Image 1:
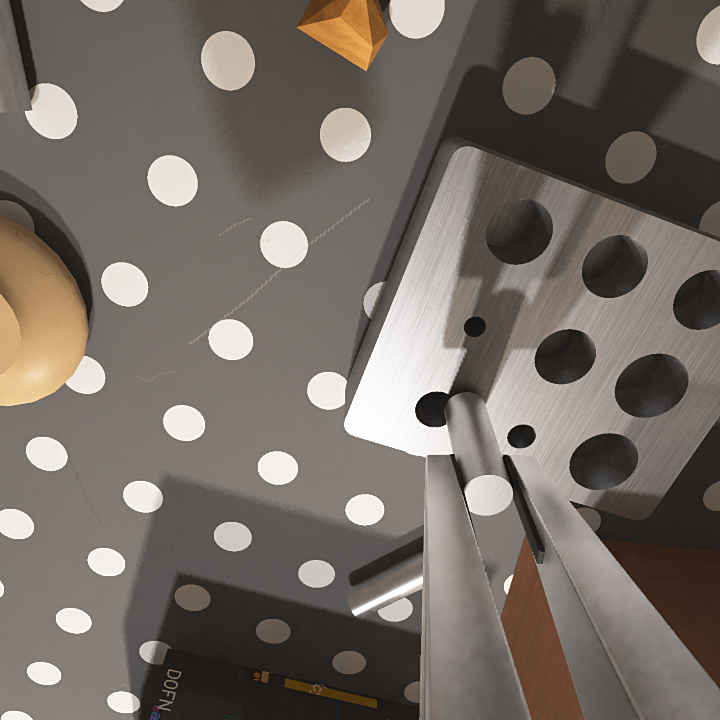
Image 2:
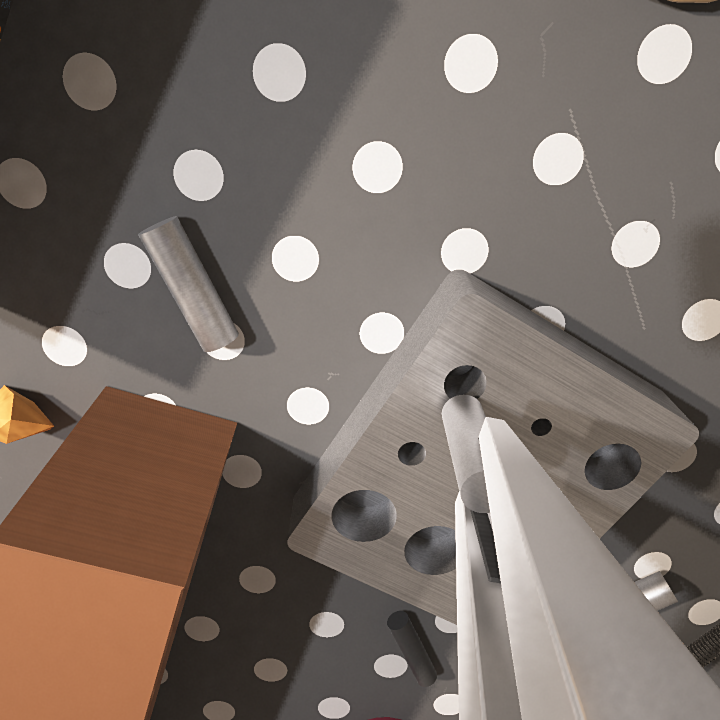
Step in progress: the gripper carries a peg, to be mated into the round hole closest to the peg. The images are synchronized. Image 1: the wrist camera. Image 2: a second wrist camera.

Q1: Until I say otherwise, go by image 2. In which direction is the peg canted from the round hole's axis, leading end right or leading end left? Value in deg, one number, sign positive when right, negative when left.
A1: 0

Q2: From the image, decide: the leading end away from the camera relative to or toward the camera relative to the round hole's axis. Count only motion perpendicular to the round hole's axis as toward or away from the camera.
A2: Away

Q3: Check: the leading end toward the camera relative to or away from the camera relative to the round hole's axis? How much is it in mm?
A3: 8.2 mm away

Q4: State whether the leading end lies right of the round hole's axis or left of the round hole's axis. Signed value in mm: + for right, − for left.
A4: -3.6

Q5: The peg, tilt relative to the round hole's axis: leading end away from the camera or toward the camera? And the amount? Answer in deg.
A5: 2° away

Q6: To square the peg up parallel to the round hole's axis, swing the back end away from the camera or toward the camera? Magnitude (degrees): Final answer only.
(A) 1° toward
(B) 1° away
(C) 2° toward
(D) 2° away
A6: D
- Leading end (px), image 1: (465, 410)
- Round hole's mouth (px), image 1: (435, 409)
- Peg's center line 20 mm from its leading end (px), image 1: (474, 446)
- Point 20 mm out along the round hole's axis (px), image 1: (444, 444)
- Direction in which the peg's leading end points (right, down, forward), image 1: [0.02, -0.45, 0.89]
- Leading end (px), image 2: (462, 413)
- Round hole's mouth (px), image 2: (465, 384)
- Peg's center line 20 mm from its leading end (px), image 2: (472, 446)
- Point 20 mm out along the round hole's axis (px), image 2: (476, 416)
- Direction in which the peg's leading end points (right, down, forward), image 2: [0.01, -0.41, 0.91]
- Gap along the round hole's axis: 2.4 mm
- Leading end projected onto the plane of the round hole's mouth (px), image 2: (461, 409)
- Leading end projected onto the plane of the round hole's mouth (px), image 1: (463, 406)

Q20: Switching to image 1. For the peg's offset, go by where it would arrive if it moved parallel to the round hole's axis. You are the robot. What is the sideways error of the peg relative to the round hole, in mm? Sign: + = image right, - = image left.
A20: +8.9 mm

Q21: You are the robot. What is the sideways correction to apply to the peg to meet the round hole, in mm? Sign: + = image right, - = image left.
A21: -8.9 mm
